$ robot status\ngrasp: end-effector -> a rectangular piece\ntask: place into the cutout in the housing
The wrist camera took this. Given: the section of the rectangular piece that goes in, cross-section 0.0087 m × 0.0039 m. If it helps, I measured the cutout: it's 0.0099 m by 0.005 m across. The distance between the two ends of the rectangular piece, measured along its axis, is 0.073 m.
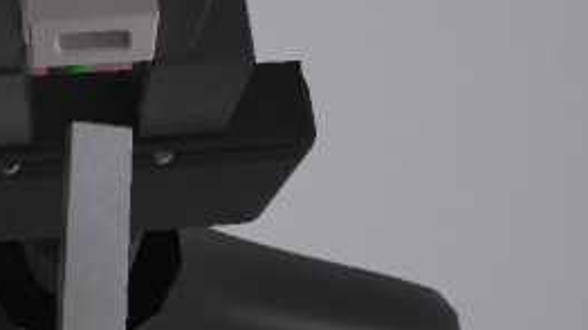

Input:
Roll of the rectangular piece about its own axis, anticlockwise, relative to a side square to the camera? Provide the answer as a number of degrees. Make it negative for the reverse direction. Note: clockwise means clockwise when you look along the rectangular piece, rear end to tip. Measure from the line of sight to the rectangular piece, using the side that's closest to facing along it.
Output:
-12

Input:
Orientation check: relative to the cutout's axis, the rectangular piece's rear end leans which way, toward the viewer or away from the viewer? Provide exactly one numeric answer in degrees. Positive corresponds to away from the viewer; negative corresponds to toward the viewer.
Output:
+6

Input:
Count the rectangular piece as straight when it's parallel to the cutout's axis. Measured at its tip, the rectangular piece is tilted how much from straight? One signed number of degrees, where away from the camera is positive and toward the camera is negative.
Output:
-6°

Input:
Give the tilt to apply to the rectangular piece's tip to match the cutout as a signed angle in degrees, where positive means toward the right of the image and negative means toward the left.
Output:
-7°

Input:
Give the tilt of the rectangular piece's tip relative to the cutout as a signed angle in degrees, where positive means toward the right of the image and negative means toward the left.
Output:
+7°

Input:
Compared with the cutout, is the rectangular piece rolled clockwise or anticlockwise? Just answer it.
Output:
clockwise

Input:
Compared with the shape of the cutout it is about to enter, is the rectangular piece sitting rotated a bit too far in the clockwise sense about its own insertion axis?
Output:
Yes
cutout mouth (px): (93, 42)
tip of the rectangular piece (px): (99, 127)
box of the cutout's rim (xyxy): [58, 31, 128, 53]
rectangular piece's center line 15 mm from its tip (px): (94, 233)
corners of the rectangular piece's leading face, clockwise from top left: (73, 120), (129, 127), (124, 133), (69, 127)
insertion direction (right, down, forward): [-0.09, -0.91, 0.41]
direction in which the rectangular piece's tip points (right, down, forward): [0.03, -0.95, 0.31]
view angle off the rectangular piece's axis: 72 degrees
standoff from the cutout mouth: 12.5 mm
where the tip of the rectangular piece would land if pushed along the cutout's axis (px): (92, 49)
